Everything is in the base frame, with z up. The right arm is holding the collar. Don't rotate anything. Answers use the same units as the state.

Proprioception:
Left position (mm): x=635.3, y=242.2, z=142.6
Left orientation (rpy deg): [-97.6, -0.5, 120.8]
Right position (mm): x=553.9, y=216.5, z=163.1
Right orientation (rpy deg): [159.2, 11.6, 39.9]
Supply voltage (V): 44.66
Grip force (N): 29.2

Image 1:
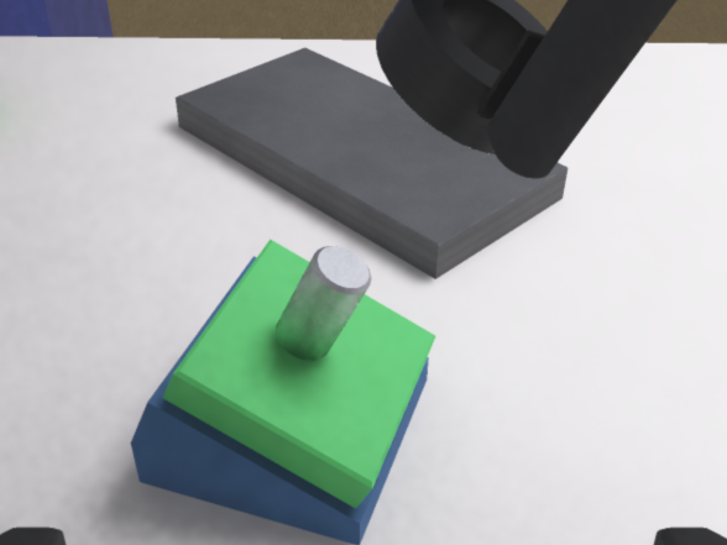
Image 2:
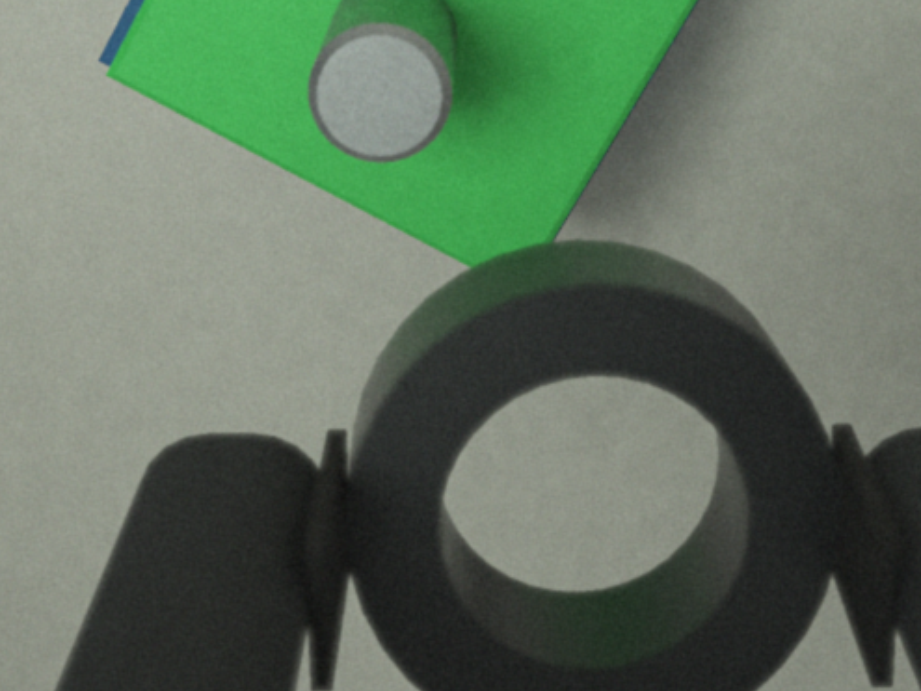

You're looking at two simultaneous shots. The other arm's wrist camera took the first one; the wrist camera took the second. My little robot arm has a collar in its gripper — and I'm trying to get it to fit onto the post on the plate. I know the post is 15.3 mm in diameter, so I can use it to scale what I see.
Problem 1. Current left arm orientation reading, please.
[-97.6, -0.5, 120.8]
